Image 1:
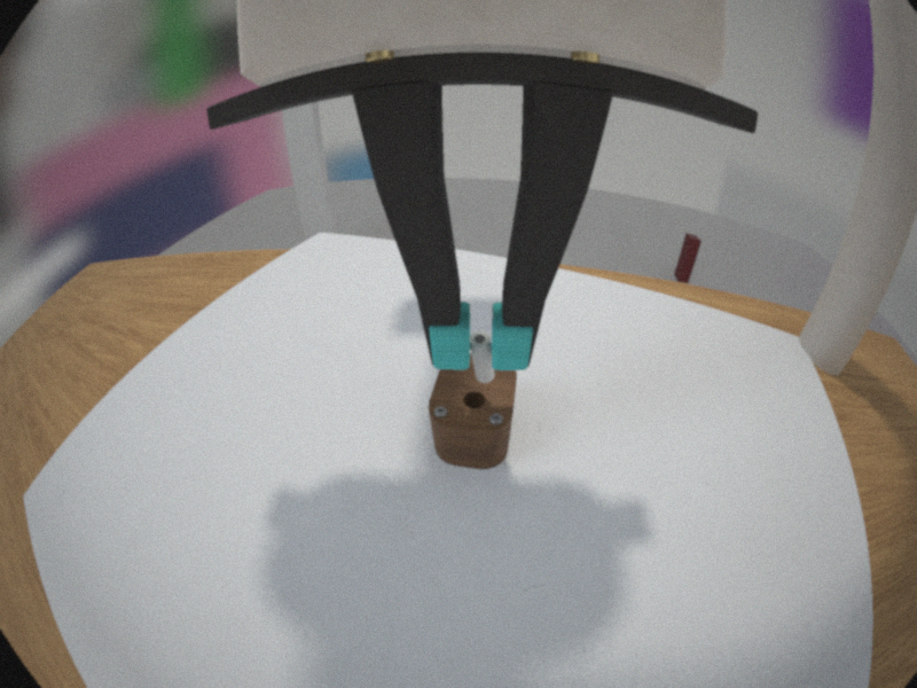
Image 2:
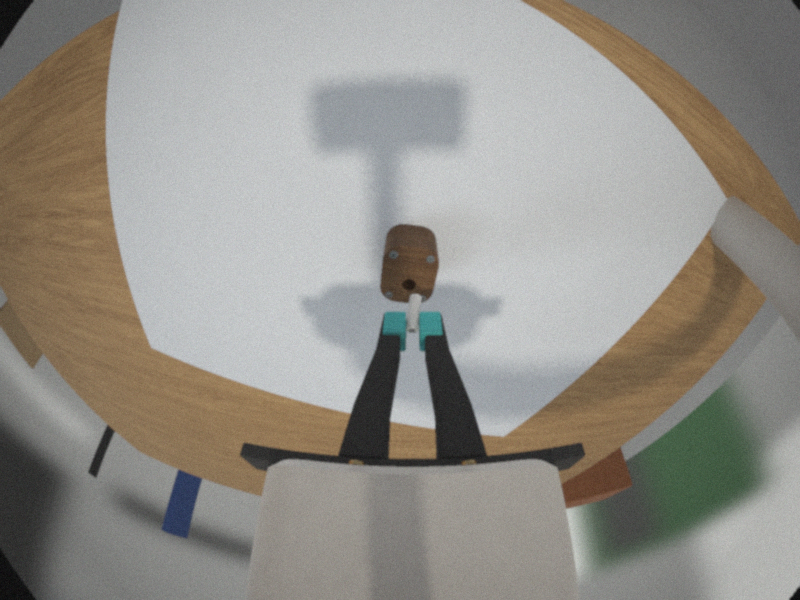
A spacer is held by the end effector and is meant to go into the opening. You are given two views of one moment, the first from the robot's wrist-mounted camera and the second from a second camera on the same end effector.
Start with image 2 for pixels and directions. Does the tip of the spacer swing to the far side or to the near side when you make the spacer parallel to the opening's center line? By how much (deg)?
14° to the far side

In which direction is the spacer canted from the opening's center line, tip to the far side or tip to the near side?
Near side

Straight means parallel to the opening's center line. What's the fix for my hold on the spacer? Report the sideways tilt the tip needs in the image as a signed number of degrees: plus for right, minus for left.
-6°

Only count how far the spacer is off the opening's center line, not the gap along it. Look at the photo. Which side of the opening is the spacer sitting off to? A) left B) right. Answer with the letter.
B

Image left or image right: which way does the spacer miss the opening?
Image right
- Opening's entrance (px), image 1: [474, 399]
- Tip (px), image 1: [485, 374]
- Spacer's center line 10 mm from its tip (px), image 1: [482, 358]
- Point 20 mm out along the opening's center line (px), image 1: [474, 358]
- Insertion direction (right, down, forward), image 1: [0.01, 0.77, 0.64]
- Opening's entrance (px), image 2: [409, 284]
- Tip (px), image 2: [415, 297]
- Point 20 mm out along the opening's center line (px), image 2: [408, 308]
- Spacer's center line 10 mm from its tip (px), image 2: [413, 313]
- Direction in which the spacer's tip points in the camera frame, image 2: [0.10, -0.80, 0.59]
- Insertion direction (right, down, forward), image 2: [0.00, -0.64, 0.76]
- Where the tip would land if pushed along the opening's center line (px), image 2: [415, 283]
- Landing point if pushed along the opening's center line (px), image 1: [484, 398]
